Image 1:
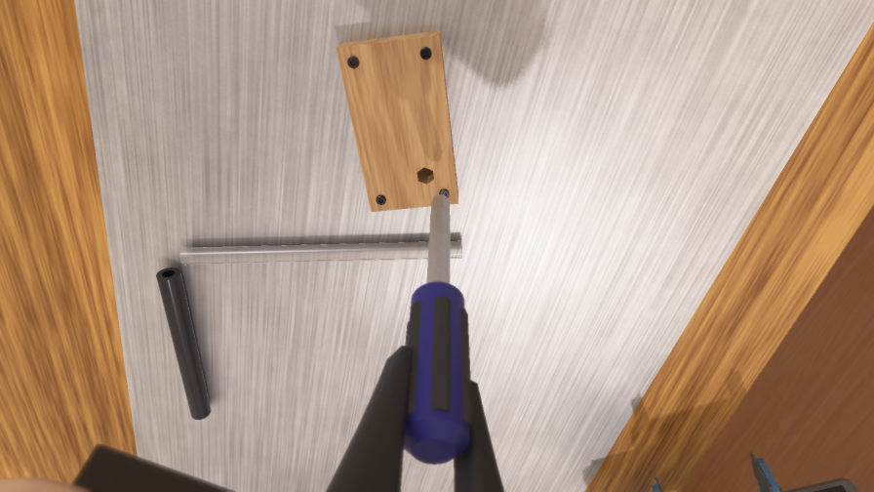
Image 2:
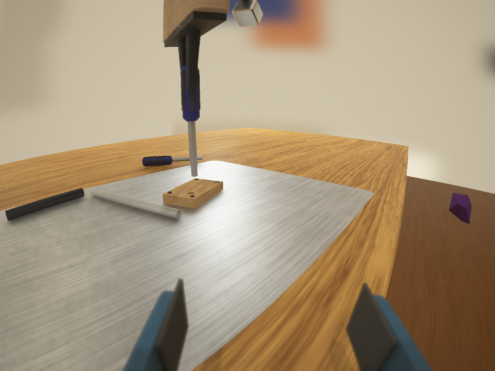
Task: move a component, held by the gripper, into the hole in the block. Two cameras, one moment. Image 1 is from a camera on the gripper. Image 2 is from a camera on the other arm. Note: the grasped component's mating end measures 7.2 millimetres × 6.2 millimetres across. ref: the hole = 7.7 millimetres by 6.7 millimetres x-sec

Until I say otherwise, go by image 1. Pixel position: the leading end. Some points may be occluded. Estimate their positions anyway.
(440, 201)
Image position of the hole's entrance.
(425, 175)
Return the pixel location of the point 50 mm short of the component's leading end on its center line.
(438, 287)
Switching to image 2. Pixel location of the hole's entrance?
(191, 193)
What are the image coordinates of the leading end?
(194, 175)
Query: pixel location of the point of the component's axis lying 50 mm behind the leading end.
(191, 124)
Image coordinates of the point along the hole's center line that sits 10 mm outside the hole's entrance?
(190, 183)
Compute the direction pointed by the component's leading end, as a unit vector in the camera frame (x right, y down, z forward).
[0.00, 0.93, 0.37]
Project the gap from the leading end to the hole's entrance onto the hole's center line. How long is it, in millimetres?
19.3 mm
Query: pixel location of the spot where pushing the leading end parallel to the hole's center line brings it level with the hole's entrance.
(195, 194)
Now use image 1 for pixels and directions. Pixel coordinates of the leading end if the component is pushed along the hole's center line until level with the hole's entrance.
(442, 180)
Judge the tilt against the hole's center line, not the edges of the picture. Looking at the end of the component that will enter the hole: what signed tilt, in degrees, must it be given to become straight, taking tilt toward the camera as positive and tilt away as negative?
-4.9°
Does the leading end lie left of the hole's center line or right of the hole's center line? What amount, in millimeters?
Right, 7.0 mm
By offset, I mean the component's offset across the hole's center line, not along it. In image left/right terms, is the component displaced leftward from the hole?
No
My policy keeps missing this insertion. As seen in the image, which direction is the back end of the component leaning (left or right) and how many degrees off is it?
Right, 1.6 degrees
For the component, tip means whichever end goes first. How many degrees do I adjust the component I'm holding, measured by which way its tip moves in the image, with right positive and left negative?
1.6°
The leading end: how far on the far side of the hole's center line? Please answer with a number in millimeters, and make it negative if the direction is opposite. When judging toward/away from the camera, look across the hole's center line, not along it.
1.1
